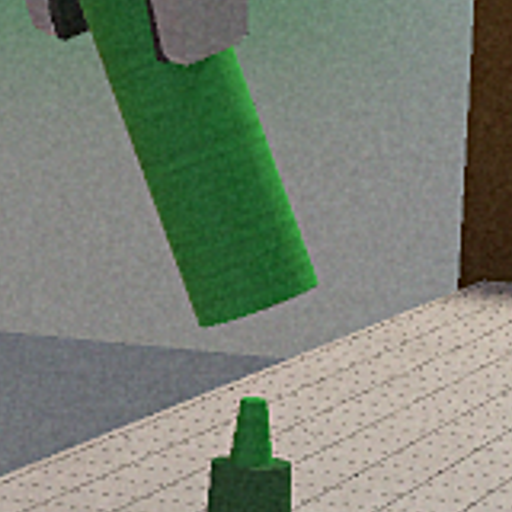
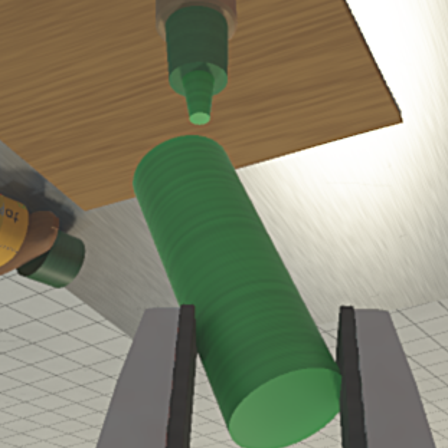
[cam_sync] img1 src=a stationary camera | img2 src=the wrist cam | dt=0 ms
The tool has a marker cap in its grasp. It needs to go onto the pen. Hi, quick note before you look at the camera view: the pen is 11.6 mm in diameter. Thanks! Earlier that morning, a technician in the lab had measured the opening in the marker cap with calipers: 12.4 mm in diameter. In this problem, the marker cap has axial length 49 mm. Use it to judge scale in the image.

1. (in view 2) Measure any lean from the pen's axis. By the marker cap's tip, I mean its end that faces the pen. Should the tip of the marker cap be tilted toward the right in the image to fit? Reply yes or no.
yes
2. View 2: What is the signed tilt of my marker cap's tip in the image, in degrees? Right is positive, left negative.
-16°
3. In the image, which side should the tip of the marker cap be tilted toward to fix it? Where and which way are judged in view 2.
Right
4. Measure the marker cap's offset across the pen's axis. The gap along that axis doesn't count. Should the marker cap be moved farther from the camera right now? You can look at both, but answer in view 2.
Yes
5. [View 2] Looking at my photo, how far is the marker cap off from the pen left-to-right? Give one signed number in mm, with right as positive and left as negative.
-3.4 mm
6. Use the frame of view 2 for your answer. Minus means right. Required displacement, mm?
-3.4 mm
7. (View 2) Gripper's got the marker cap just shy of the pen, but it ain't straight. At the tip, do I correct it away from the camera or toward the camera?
Toward
